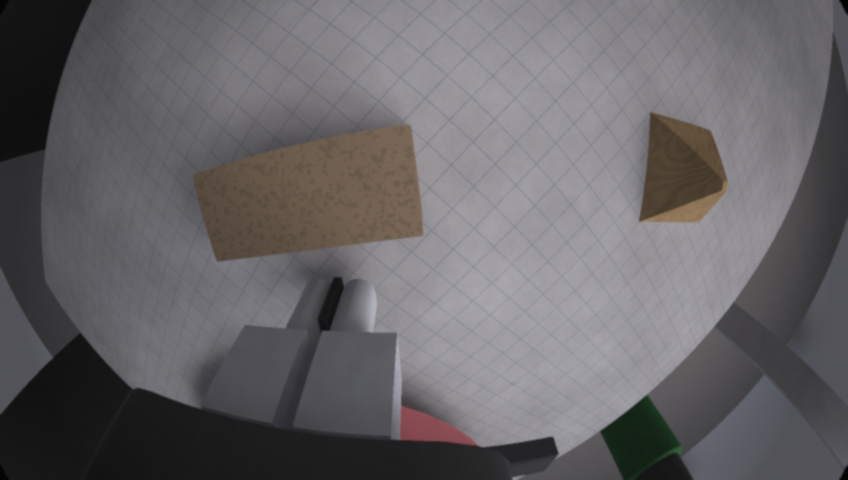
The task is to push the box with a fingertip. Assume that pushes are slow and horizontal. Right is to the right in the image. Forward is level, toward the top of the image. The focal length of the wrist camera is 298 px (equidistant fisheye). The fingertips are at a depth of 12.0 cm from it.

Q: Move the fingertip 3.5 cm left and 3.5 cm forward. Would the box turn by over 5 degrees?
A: Yes.
